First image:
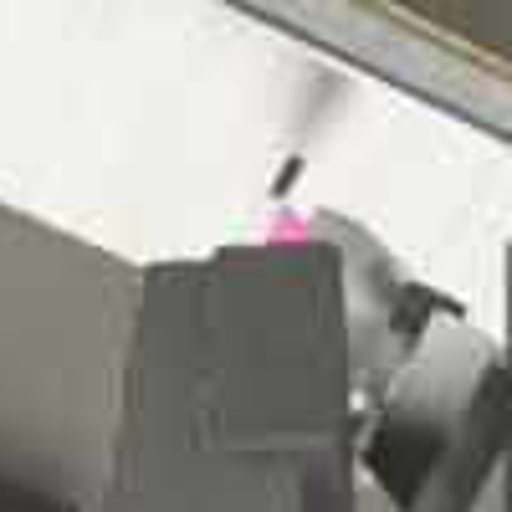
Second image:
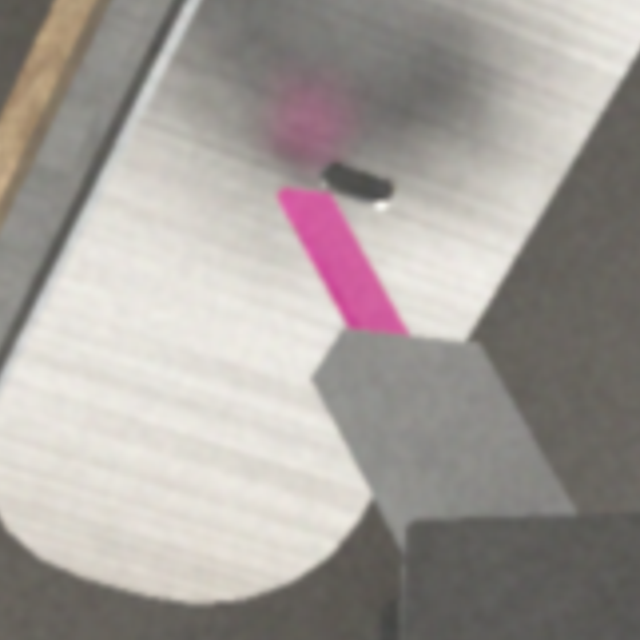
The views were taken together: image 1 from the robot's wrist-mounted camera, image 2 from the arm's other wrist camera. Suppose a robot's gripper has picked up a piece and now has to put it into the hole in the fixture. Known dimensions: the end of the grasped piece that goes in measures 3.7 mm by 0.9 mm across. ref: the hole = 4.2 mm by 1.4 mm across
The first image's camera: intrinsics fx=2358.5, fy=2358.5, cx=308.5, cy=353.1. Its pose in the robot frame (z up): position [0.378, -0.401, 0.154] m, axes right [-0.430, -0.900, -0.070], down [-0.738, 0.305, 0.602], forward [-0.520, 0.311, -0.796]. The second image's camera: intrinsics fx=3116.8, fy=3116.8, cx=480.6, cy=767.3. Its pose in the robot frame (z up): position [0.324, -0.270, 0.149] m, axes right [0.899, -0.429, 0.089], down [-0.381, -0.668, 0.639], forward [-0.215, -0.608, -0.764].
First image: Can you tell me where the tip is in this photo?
(277, 225)
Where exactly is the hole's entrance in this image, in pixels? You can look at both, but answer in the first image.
(287, 179)
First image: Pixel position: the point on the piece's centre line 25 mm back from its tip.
(354, 315)
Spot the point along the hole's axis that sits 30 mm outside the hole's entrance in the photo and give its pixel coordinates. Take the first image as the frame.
(273, 390)
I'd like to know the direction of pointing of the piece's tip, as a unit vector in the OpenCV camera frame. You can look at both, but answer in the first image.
[-0.22, -0.29, 0.93]
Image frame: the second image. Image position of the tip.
(304, 196)
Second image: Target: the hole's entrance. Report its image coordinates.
(358, 185)
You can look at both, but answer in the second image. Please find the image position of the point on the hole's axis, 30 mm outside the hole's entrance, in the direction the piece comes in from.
(455, 531)
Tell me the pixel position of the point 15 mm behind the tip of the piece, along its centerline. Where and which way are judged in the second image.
(418, 402)
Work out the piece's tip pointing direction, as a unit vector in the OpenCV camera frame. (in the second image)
[-0.41, -0.77, 0.48]
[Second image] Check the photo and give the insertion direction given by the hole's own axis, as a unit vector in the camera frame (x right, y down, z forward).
[-0.18, -0.67, 0.72]
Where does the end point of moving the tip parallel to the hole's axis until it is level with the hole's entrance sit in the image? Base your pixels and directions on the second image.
(299, 178)
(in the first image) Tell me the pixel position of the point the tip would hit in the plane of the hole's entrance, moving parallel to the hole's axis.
(278, 214)
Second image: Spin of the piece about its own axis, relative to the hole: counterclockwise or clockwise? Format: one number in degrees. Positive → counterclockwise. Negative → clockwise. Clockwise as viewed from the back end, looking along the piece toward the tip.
0
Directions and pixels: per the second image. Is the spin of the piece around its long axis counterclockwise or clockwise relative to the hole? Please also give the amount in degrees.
0 degrees
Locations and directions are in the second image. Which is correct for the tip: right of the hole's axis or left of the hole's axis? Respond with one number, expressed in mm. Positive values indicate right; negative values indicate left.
-2.9
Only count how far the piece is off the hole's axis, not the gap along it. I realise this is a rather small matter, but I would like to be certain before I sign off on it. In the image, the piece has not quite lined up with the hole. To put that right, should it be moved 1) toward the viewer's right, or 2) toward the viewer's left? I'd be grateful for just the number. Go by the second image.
1
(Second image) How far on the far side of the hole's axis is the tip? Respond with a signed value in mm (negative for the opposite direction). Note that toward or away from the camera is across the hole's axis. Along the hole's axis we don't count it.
-1.3
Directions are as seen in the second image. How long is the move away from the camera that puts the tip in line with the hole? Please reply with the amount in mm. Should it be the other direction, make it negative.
1.3
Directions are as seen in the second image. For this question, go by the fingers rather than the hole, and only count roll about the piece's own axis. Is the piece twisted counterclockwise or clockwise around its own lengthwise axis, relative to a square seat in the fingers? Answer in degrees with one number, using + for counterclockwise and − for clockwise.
-29
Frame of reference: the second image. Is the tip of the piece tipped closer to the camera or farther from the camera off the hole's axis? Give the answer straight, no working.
Closer
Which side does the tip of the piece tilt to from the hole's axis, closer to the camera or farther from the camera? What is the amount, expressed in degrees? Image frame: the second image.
17 degrees closer
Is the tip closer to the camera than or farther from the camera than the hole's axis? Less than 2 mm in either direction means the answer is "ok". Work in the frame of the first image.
Farther
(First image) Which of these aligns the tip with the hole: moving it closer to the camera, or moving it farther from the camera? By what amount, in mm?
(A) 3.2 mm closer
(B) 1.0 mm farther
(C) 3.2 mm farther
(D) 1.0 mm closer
A
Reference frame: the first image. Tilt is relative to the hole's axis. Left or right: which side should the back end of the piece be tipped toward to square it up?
Left
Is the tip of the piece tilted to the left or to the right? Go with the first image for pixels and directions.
The tip is tilted to the left.
